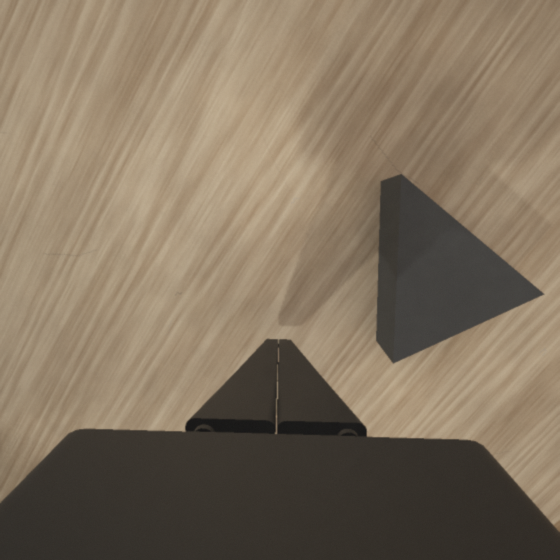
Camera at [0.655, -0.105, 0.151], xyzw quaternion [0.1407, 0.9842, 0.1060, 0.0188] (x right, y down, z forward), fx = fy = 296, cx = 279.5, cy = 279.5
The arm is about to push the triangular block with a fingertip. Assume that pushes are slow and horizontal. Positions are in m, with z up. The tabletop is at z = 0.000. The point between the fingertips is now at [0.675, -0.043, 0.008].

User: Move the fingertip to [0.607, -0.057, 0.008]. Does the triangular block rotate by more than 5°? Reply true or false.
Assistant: false

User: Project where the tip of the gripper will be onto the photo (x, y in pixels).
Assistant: [403, 281]

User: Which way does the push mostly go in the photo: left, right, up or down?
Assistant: right

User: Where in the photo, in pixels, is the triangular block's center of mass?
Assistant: [432, 275]
